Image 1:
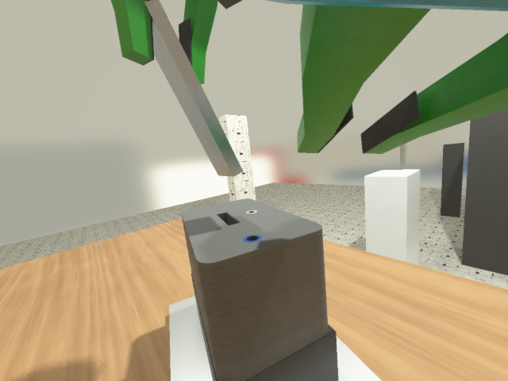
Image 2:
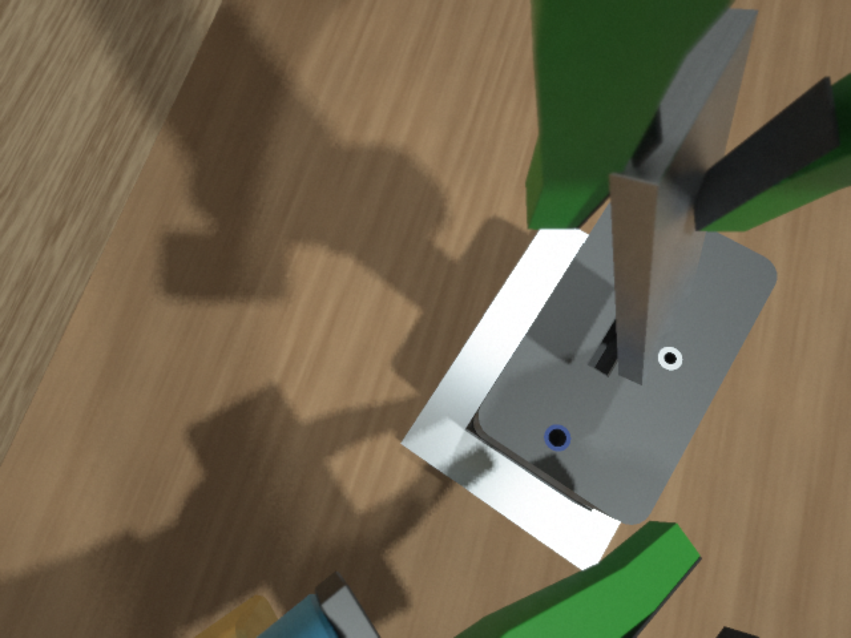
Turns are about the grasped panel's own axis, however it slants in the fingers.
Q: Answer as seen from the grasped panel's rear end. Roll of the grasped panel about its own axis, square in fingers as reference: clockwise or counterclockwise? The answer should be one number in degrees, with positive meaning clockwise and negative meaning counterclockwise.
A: 35
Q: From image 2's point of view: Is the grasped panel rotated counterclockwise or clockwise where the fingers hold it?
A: clockwise
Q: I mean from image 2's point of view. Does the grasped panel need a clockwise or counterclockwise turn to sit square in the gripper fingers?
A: counterclockwise
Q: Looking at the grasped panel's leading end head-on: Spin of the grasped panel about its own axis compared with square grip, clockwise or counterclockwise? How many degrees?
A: counterclockwise, 35 degrees
